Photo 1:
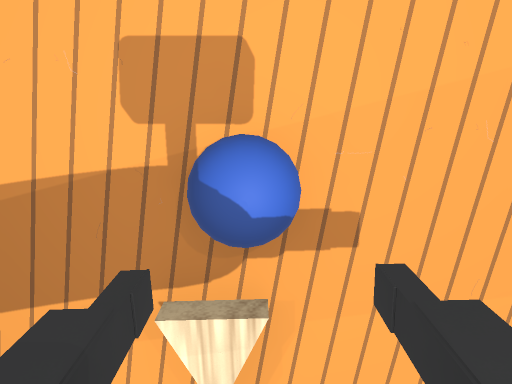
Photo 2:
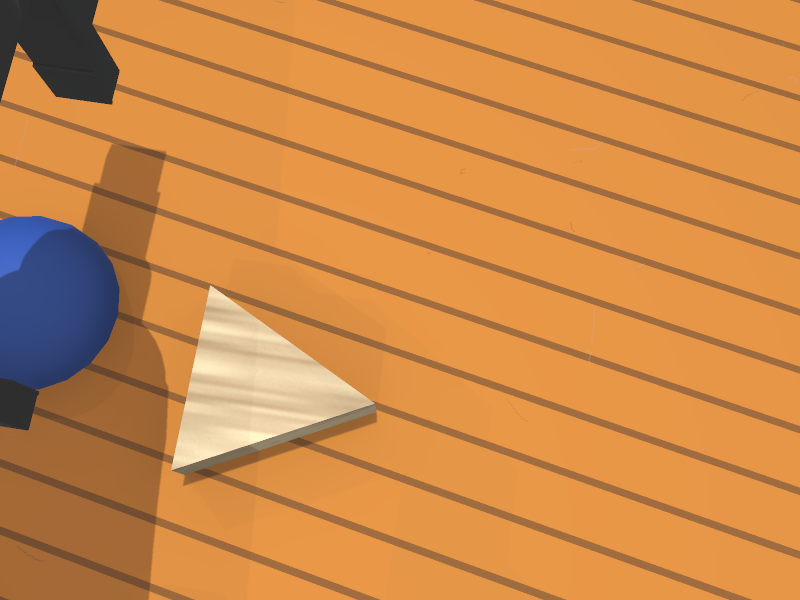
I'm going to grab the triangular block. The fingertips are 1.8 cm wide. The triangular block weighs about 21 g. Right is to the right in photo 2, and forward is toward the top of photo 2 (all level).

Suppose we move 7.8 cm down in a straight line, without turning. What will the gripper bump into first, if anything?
The table
